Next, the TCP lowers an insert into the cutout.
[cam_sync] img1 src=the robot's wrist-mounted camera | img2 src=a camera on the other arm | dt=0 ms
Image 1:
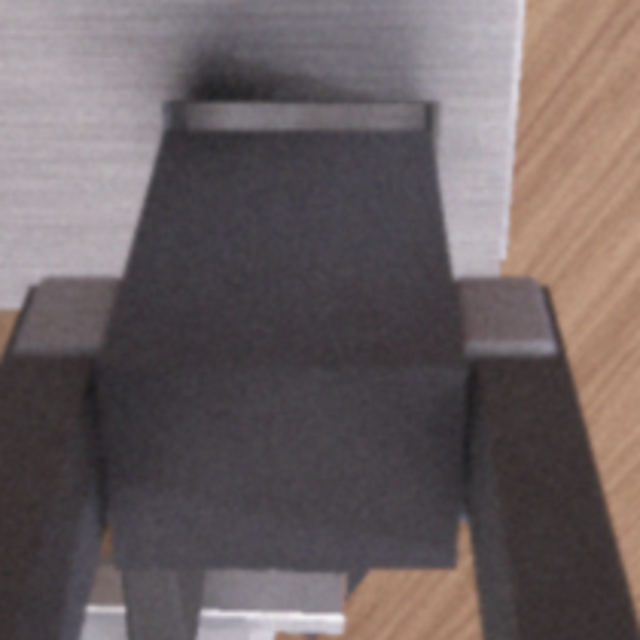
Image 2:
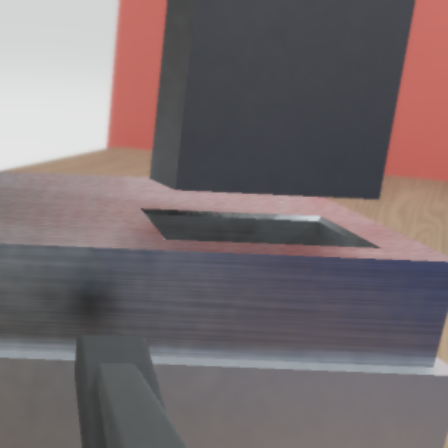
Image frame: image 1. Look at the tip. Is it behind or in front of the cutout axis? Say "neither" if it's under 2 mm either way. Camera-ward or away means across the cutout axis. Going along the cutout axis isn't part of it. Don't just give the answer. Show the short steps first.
Image 1: tip at (298, 213), cutout at (302, 187)
Image 2: tip at (254, 188), cutout at (250, 226)
Let g be the gap along the axis, d the offset away from image 1's camera, and s the offset to the right in image 1
s ≈ -0.3 mm
In image 1 it looks 3.8 mm out along the axis: 0.51 g + 0.86 d = 3.8
In image 2 it looks 7.5 mm out along the axis: 0.98 g - 0.19 d + 0.05 s = 7.5
Solving: g = 7.6 mm, d = -0.1 mm
Answer: neither
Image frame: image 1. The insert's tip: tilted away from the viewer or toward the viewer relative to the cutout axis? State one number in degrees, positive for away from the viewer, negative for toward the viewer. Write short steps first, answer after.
Tip at (298, 213)
50 mm back along its center line: (286, 420)
If it were straight, that would be at (284, 449)
The difference has a component of 27.9 px toward the viewer
At about 6.95 px/mm, that's 27.9 / 6.95 = 4.0 mm
Its rear end leans asin(4.0 / 50) = 5° that way, so its tip points away from the viewer
Answer: 5
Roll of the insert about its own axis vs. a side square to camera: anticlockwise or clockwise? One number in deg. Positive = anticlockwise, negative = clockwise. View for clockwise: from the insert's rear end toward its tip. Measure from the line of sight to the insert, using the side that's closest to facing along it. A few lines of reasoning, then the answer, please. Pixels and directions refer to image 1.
Across its tip, its midline runs from (168, 213) to (429, 213)
Square to the camera, that would run from (168, 205) to (428, 220)
So it's rolled about 4° anticlockwise
Answer: 4
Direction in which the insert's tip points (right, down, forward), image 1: [0.00, -0.44, 0.90]
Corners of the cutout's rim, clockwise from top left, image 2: (145, 209), (318, 216), (374, 246), (169, 238)
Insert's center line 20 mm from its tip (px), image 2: (269, 82)
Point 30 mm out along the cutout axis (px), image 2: (275, 68)
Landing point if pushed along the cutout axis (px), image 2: (248, 226)
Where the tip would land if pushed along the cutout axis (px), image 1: (300, 186)
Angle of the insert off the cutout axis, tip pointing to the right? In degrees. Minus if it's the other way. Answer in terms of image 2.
1
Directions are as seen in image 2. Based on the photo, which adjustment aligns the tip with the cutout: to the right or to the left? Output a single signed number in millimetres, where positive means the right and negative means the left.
0.3
